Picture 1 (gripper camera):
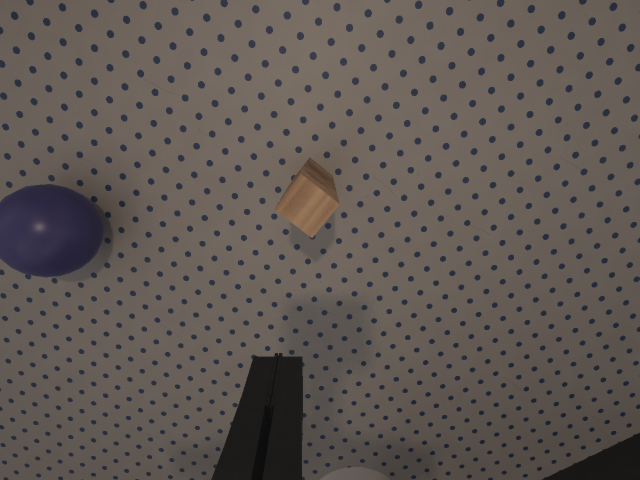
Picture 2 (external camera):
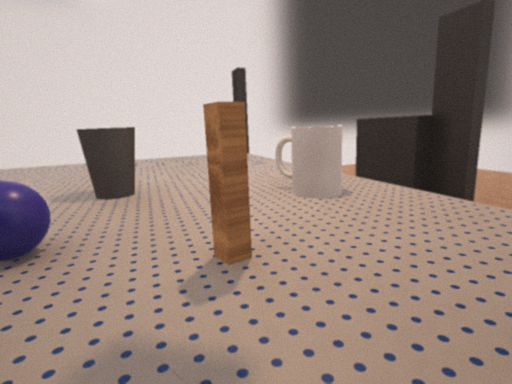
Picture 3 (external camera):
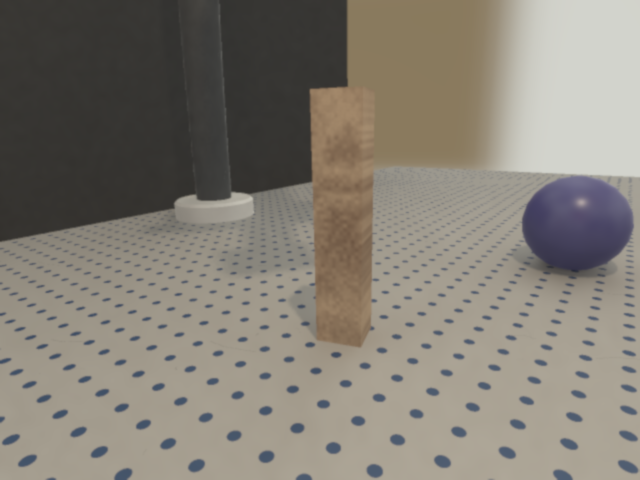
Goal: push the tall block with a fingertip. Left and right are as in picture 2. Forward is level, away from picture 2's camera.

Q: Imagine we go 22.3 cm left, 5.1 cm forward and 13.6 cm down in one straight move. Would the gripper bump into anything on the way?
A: No.
